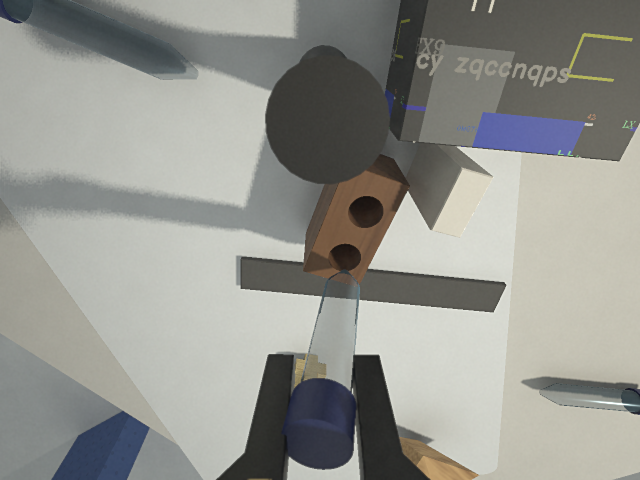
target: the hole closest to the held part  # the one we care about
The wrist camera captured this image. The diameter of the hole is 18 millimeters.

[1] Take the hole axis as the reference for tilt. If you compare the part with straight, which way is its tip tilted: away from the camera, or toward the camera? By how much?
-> Away from the camera, 6.4 degrees
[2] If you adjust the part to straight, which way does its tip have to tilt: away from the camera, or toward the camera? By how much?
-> Toward the camera, 6.4 degrees
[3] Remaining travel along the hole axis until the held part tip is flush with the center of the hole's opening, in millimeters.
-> 6.8 mm
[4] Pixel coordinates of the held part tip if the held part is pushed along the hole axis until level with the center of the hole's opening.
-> (344, 265)
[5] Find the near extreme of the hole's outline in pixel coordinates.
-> (343, 243)
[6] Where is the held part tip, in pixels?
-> (344, 273)
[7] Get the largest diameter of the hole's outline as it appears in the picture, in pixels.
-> 33
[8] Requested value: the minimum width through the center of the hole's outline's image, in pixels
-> 28
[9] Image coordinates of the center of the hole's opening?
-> (344, 257)
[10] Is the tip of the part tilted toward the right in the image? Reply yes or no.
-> yes
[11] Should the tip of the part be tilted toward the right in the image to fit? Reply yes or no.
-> no
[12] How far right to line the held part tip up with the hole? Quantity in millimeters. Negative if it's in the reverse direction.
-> +0.7
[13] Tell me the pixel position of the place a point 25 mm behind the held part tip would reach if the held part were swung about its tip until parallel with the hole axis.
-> (347, 303)
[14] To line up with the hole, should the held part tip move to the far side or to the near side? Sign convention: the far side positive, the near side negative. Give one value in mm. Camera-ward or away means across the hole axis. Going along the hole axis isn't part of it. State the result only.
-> -5.2
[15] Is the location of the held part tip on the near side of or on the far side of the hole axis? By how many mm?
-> 5.2 mm to the far side
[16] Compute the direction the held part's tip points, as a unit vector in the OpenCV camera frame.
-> [0.15, -0.41, 0.90]
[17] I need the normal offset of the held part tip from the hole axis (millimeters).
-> 5.2
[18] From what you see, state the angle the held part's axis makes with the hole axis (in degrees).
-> 9.8
